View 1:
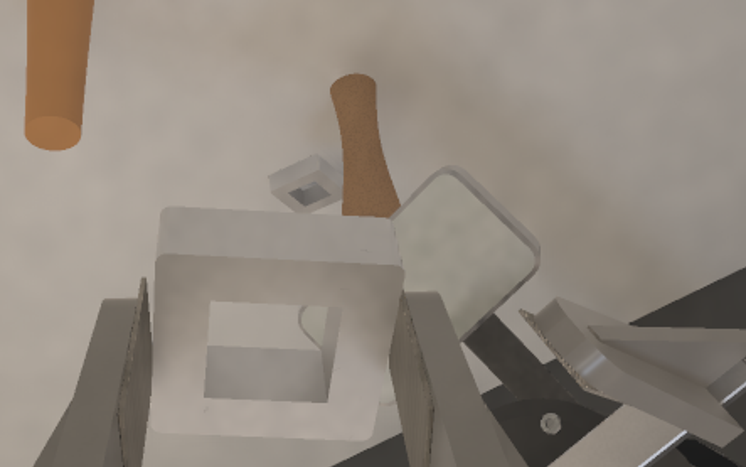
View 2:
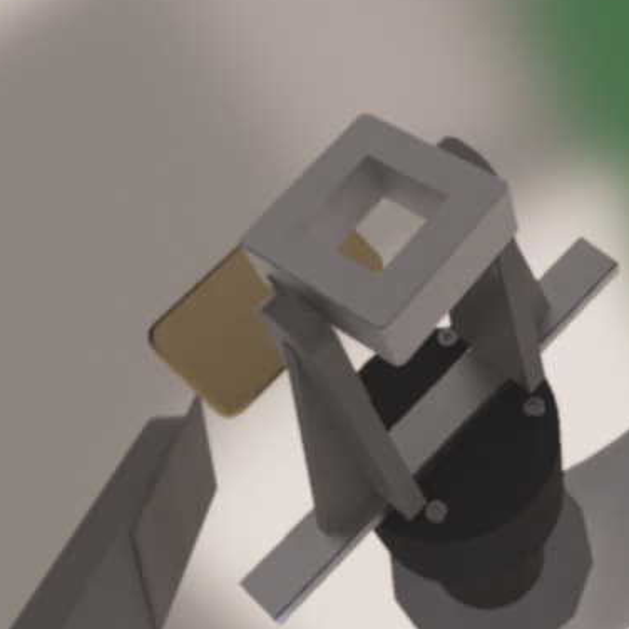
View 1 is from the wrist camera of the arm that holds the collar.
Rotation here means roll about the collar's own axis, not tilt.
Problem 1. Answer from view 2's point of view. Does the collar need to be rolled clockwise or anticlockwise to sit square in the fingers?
clockwise
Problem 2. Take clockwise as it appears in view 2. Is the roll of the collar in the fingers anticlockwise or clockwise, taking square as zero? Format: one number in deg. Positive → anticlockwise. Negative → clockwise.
5.6
